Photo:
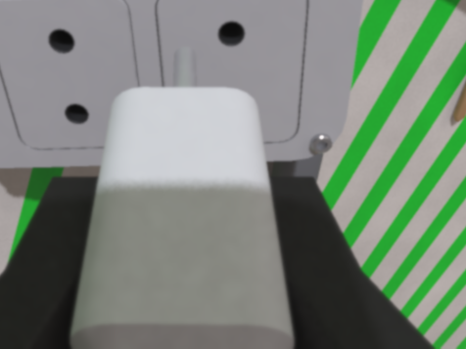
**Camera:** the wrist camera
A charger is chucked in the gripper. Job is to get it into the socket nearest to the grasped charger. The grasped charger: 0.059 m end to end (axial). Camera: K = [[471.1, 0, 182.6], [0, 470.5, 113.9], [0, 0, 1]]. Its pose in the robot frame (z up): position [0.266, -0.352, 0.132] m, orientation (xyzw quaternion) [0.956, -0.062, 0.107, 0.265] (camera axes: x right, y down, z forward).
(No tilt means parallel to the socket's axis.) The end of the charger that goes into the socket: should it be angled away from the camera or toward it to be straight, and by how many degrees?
Away from the camera, 12°
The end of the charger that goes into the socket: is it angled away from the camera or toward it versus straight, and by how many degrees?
Toward the camera, 12°
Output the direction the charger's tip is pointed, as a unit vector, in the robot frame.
[0.25, 0.21, -0.94]
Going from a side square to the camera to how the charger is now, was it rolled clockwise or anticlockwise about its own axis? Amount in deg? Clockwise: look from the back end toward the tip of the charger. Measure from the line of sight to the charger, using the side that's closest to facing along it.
0°
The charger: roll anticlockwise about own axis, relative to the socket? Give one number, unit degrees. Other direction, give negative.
-4
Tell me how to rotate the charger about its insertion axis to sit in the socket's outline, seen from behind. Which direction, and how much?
Counterclockwise, 4 degrees
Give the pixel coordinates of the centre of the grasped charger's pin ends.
(185, 89)
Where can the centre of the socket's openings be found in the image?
(231, 73)
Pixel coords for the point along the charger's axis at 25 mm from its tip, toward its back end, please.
(184, 182)
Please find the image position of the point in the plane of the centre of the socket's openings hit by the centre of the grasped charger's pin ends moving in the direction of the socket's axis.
(186, 73)
